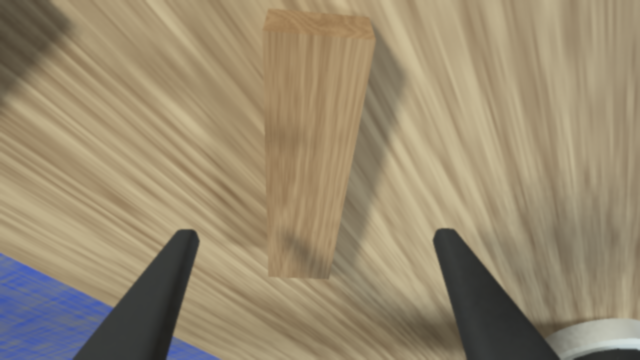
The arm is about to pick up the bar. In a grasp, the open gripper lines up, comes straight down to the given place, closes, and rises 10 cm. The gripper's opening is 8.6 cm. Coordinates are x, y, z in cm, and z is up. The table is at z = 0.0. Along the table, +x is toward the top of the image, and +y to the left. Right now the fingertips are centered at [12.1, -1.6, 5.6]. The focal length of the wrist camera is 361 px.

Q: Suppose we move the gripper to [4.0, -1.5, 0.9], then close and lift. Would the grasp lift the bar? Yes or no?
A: Yes

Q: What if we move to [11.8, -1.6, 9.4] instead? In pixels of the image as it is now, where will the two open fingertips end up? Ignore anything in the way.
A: [168, 346] and [461, 344]

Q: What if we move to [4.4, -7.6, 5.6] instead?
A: [349, 326] and [516, 325]

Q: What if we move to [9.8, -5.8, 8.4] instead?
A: [314, 340] and [557, 338]
